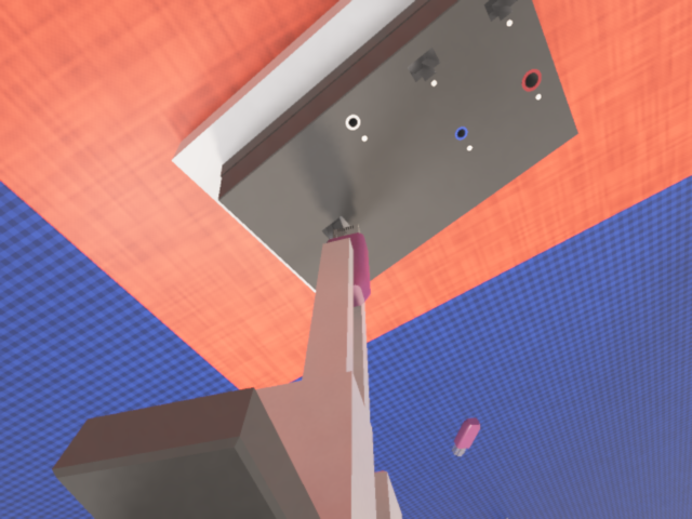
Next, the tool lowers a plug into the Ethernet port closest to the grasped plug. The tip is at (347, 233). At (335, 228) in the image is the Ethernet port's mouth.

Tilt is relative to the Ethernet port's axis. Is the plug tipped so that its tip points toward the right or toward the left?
Its tip points toward the right.

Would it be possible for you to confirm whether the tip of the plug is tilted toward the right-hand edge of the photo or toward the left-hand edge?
It is tilted toward the right-hand edge.

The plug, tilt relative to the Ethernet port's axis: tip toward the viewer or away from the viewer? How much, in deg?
9 degrees away

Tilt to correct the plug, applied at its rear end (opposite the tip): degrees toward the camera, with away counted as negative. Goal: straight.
-9°

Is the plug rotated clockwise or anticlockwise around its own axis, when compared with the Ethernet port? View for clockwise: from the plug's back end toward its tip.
clockwise

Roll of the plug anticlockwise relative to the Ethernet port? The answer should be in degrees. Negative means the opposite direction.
-22

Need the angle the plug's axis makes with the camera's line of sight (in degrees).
24

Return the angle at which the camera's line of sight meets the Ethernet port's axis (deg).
30

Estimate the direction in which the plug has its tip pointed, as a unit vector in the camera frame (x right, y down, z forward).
[0.02, -0.47, 0.88]

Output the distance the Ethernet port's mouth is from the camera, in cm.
19.6 cm

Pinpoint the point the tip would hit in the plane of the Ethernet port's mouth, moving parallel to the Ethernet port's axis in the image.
(344, 224)

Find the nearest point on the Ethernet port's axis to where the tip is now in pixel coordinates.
(338, 237)
